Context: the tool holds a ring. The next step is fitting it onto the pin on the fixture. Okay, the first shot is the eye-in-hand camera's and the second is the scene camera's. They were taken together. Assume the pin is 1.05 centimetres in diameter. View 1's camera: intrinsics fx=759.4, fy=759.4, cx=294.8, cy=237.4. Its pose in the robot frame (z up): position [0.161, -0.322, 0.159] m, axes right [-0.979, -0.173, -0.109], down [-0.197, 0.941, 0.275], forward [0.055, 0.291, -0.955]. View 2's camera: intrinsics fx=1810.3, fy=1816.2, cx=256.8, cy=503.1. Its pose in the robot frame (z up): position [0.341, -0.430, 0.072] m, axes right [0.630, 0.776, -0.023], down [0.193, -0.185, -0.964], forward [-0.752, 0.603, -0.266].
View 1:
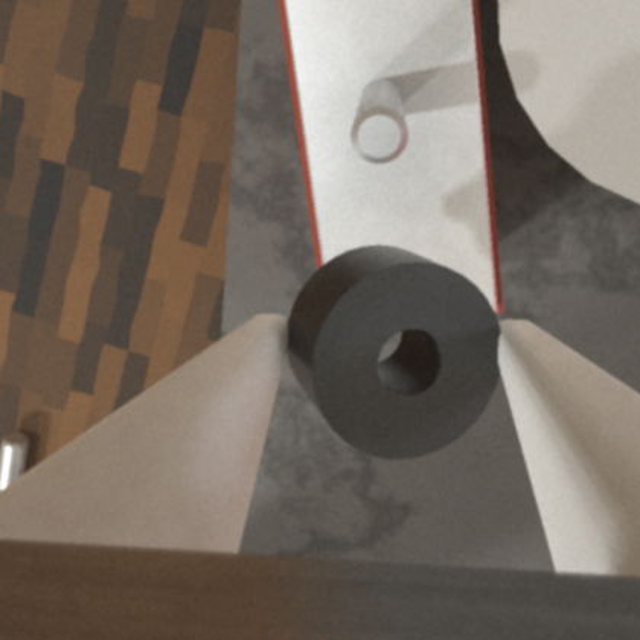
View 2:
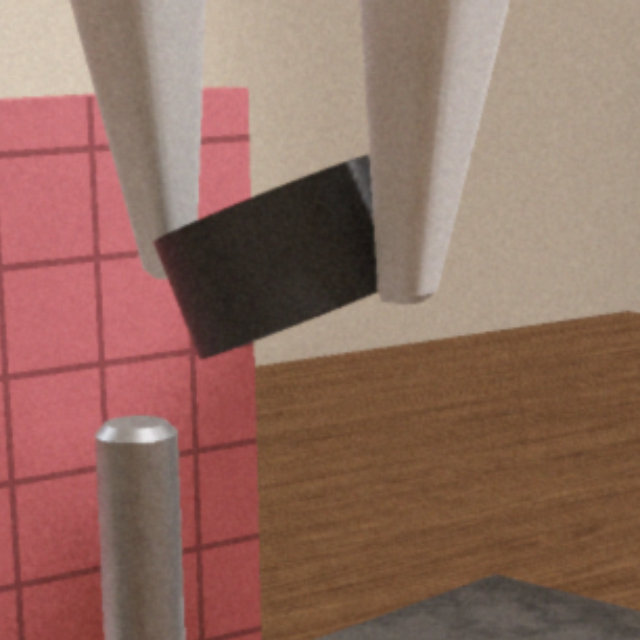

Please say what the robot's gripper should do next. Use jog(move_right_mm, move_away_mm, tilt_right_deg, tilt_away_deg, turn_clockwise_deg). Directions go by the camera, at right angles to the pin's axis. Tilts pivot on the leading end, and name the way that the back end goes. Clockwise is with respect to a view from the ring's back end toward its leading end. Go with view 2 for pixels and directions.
jog(-23.4, -25.7, 20, -9, 0)
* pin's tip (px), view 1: (379, 136)
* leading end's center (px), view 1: (372, 333)
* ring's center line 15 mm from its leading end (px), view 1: (404, 358)
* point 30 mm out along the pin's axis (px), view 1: (378, 167)
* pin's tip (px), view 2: (135, 422)
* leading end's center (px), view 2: (309, 316)
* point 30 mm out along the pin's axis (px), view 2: (125, 181)
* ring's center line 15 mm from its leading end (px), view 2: (270, 214)
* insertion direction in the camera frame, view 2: [0.02, 0.96, 0.27]
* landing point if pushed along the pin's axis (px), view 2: (310, 377)
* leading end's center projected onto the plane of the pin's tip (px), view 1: (373, 315)
